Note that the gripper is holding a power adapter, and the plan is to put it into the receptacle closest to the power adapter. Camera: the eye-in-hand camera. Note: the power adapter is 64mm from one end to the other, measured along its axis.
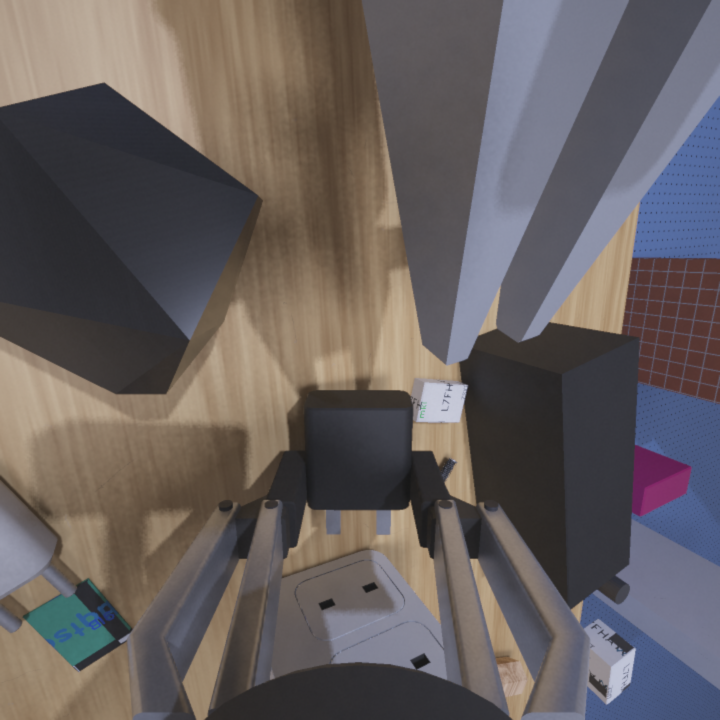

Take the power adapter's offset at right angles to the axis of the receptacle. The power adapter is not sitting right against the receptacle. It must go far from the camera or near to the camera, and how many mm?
Near to the camera, by 2 mm.
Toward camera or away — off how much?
2 mm away from the camera.
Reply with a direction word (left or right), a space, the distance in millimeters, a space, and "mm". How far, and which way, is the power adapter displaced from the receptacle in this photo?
right 4 mm
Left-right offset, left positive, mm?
-4 mm
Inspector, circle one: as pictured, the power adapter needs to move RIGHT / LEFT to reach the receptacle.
Left
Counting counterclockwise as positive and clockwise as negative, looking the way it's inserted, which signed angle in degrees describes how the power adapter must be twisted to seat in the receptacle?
26°
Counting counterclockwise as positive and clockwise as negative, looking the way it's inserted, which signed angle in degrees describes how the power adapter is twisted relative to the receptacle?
-26°
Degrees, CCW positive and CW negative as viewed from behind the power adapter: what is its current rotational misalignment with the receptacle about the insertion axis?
-26°
